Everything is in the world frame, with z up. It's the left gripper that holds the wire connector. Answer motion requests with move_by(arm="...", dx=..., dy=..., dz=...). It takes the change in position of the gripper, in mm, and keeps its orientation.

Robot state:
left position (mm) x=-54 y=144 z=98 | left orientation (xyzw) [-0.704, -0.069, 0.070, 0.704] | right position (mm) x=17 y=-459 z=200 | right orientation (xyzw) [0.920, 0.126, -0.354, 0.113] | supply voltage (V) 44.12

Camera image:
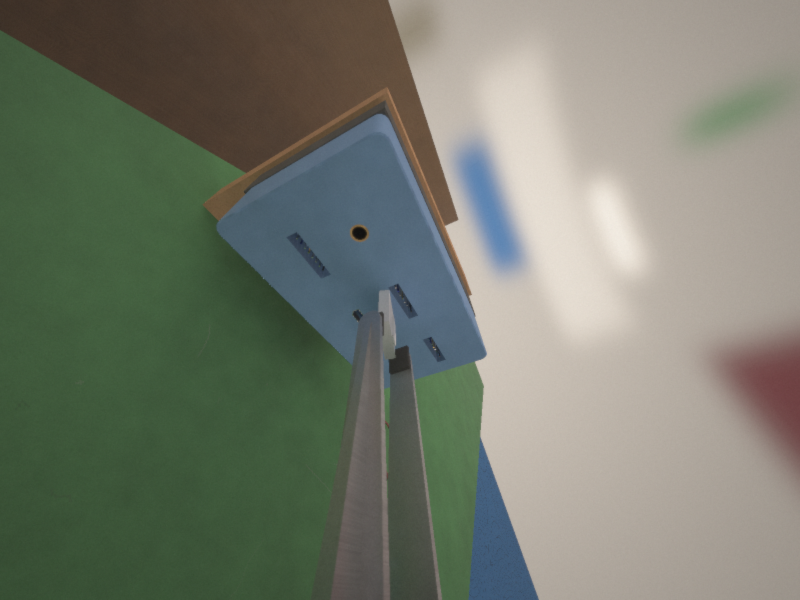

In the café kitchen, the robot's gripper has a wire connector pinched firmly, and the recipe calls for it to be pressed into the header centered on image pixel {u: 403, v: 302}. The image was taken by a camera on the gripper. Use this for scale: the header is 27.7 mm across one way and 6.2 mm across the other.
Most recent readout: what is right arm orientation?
[0.920, 0.126, -0.354, 0.113]
